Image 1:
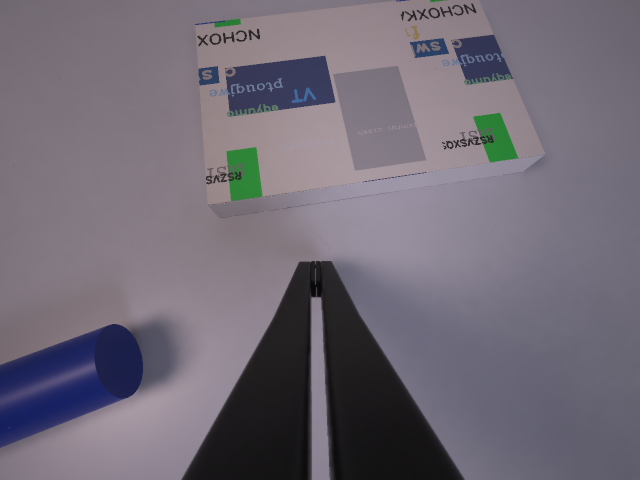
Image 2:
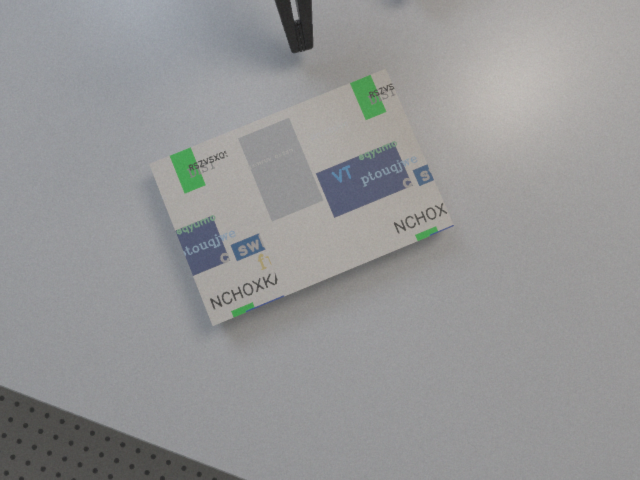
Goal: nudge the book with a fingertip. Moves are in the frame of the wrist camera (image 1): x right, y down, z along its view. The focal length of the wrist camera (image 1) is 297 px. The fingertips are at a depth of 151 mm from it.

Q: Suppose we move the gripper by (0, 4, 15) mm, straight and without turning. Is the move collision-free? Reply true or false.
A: false

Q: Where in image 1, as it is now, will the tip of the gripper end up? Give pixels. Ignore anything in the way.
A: (315, 273)

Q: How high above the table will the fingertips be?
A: -3 mm
